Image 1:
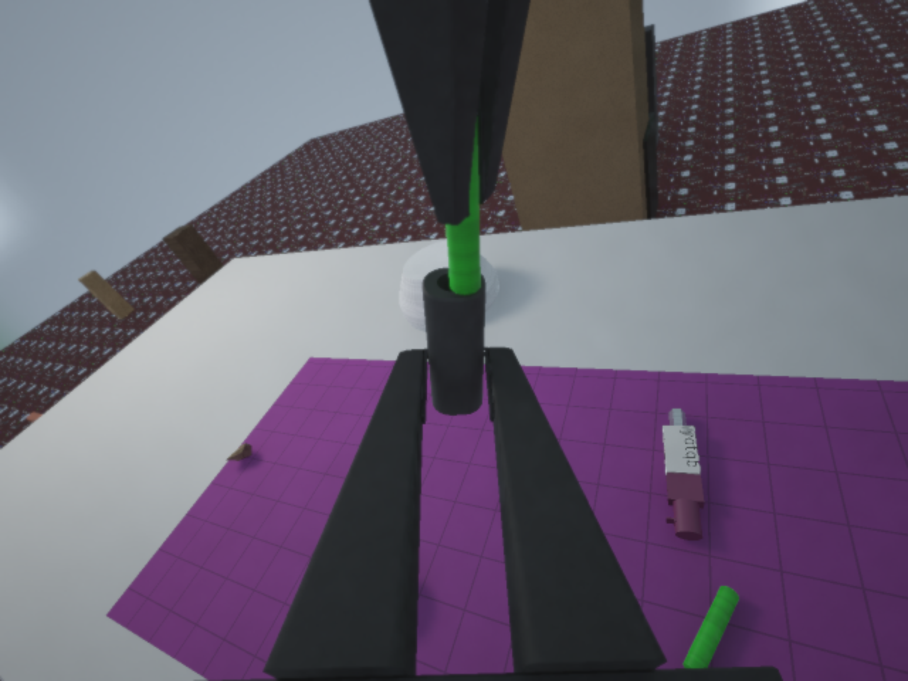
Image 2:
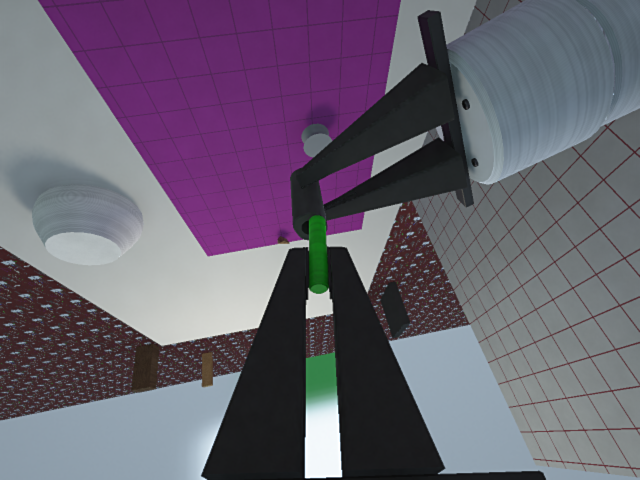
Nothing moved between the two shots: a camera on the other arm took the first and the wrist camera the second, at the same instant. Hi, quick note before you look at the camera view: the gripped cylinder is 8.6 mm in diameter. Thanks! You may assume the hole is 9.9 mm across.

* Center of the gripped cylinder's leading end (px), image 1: (465, 288)
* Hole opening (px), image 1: (453, 281)
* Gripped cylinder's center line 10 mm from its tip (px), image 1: (464, 255)
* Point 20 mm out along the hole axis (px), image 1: (451, 217)
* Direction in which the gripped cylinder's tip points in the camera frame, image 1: [0.06, 0.81, 0.59]
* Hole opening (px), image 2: (310, 227)
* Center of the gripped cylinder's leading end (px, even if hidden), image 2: (317, 220)
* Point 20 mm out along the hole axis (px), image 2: (313, 252)
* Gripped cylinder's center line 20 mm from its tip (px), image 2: (317, 248)
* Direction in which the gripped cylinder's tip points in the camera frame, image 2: [-0.02, -0.70, 0.71]
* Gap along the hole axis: 1.4 mm
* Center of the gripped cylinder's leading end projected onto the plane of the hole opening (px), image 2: (316, 219)
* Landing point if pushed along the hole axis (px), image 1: (465, 292)

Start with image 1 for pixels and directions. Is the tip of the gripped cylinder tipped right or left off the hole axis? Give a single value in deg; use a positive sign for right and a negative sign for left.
2

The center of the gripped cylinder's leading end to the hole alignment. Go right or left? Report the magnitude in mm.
3.4 mm left

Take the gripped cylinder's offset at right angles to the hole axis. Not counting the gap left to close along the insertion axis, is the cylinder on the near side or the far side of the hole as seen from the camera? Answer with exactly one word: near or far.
near

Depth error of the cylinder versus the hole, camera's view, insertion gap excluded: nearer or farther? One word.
nearer

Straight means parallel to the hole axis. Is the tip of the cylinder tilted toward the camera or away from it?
toward

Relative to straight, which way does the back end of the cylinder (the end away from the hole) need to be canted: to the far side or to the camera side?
Camera side
